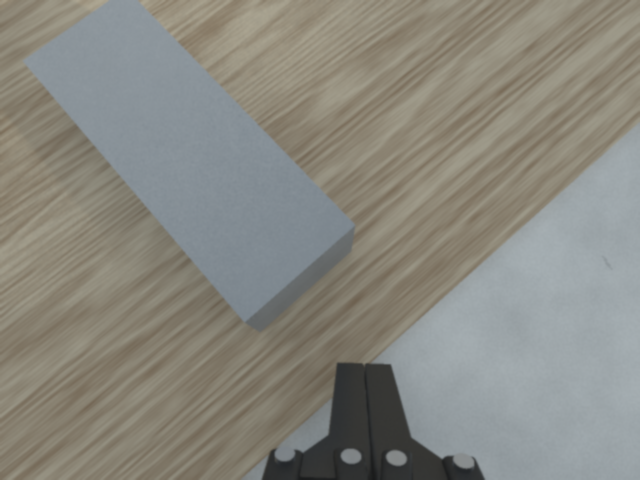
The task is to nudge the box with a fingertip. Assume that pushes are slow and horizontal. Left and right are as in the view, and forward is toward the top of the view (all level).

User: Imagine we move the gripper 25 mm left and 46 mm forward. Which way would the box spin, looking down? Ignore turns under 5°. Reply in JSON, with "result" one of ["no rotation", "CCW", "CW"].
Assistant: {"result": "no rotation"}

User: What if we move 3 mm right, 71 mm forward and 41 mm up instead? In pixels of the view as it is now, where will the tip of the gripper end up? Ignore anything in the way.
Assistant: (377, 129)

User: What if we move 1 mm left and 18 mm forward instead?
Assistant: (357, 334)
